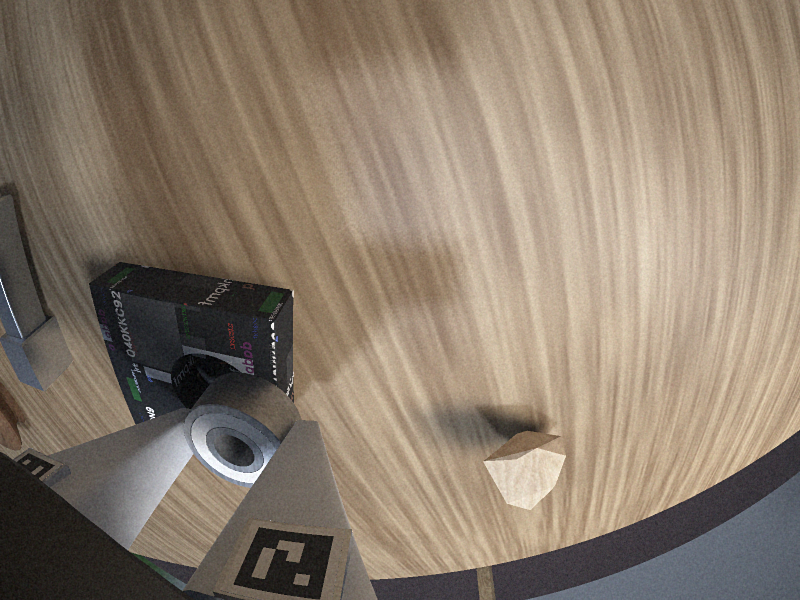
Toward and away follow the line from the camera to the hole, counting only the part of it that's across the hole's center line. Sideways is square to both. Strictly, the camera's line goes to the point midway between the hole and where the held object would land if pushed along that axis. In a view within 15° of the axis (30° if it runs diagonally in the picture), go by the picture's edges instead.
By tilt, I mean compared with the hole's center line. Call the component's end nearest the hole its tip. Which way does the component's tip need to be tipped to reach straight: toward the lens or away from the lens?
Toward the lens, by 5°.

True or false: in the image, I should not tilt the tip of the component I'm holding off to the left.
False

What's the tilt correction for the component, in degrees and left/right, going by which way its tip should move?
4° left

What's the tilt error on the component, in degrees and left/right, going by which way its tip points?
4° right

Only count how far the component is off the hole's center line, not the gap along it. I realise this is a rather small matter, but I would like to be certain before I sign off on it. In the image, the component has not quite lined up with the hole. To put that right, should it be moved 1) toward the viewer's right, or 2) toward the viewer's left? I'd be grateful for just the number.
2

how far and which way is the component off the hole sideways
13.7 mm right
